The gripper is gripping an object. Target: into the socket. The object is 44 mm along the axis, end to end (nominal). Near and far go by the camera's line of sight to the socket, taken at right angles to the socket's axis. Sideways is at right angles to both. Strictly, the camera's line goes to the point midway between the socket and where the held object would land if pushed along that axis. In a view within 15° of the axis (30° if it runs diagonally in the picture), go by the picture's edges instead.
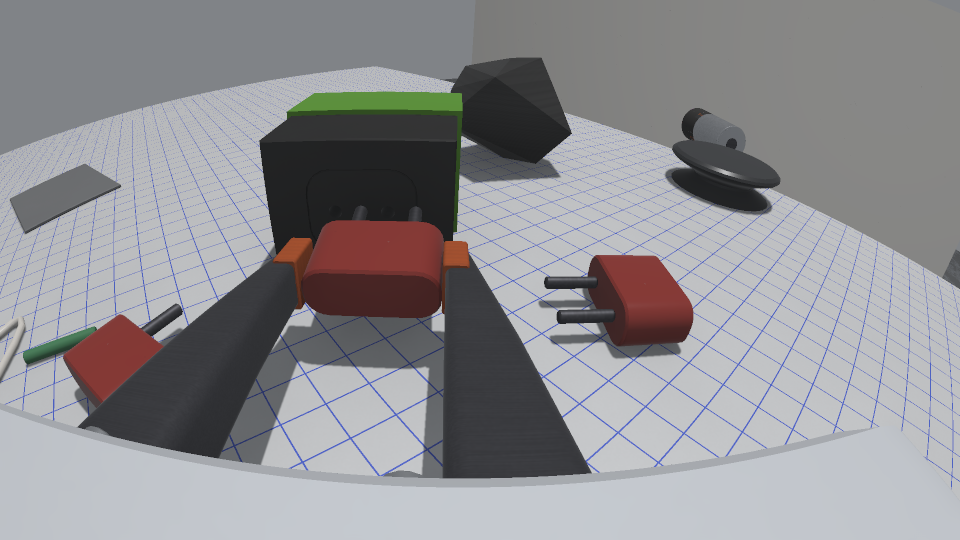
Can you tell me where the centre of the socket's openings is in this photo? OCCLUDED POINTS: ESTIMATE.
(361, 212)
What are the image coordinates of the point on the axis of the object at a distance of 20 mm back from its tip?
(380, 244)
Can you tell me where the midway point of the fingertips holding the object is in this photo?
(377, 262)
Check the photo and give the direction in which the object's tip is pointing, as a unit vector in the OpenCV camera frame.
[-0.04, -0.63, 0.78]
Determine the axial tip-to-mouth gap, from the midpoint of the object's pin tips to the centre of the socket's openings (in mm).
1.9 mm
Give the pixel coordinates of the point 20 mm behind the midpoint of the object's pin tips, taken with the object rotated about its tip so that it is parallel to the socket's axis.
(380, 238)
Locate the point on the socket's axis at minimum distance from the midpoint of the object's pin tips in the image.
(360, 214)
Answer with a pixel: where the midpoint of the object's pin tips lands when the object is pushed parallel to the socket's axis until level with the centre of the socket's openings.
(389, 208)
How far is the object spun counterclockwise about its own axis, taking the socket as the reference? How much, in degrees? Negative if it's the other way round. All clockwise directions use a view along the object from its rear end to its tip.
0
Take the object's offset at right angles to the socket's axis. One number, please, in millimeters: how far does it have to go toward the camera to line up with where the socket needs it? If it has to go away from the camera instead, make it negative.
-5.1 mm
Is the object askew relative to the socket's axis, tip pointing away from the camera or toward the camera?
toward
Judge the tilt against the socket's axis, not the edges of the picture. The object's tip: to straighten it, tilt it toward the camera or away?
Away, by 6°.
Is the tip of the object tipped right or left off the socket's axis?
left
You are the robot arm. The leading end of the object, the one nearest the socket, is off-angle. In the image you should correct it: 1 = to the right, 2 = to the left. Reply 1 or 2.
1
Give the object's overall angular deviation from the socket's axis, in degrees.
7°
